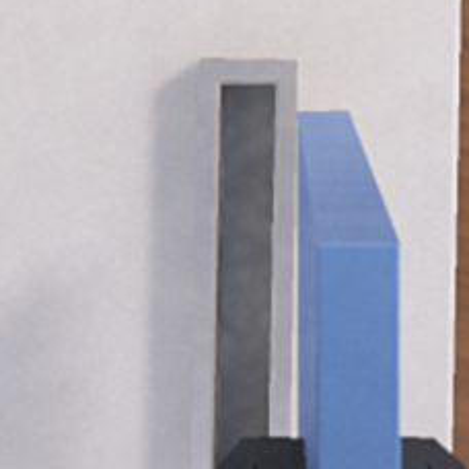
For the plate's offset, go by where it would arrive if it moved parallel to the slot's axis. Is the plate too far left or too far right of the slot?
right
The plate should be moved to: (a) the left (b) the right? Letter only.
a
